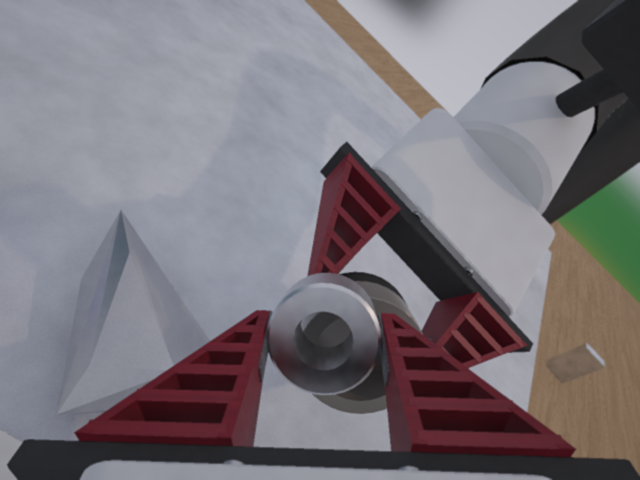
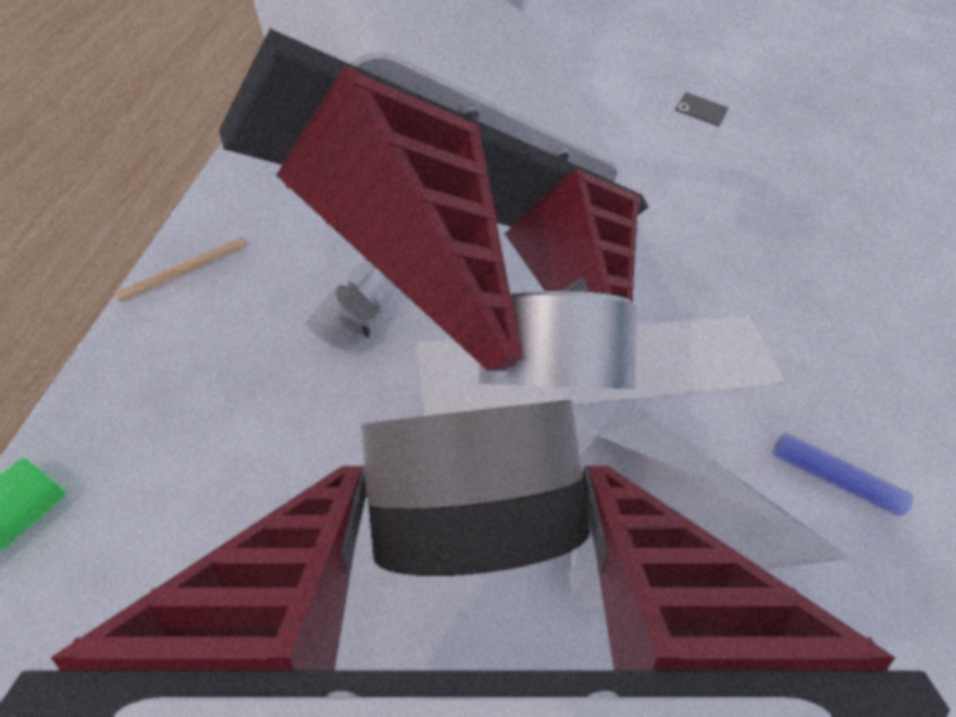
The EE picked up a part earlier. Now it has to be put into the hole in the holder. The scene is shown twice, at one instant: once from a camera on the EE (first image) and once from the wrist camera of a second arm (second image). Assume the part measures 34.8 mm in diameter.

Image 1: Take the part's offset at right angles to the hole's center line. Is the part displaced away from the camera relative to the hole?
No

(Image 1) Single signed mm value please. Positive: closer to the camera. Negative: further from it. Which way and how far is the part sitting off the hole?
17.4

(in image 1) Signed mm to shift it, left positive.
-11.0 mm

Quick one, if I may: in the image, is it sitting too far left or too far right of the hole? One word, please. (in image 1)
left

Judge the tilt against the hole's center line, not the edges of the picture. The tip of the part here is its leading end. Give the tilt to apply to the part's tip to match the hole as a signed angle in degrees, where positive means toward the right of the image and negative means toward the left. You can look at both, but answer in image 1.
-3°

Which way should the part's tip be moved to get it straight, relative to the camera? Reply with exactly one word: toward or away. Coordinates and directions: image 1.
toward
